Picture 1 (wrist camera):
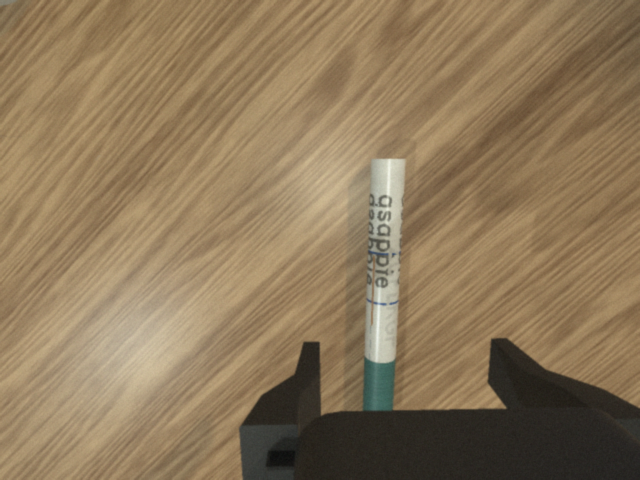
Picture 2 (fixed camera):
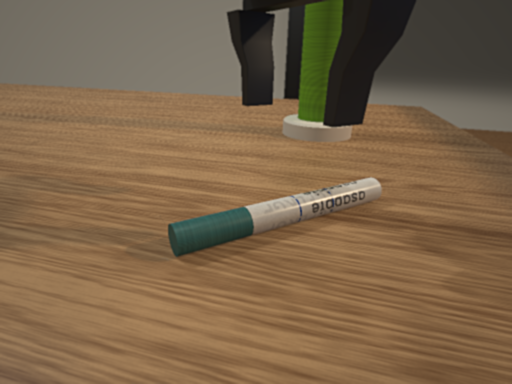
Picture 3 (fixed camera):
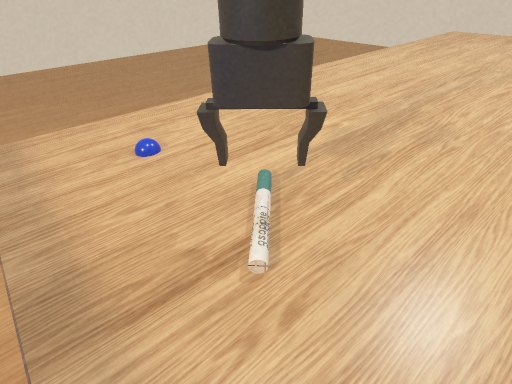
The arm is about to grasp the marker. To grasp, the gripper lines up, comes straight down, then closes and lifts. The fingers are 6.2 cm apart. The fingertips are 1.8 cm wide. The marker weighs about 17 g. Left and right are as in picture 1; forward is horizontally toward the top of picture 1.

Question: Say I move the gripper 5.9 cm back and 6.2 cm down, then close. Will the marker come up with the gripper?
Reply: Yes

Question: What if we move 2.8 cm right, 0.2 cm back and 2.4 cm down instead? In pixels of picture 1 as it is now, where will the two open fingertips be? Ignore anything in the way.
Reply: [384, 339] and [529, 337]

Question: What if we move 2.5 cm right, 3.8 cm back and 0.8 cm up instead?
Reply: [388, 468] and [557, 465]
